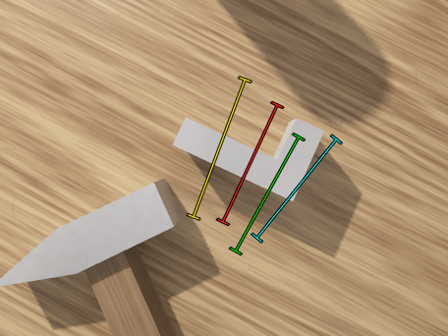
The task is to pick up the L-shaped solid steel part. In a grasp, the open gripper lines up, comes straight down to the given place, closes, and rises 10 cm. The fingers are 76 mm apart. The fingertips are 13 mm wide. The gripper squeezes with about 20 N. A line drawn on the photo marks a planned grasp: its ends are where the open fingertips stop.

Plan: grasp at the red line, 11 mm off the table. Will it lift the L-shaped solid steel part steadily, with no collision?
Yes.
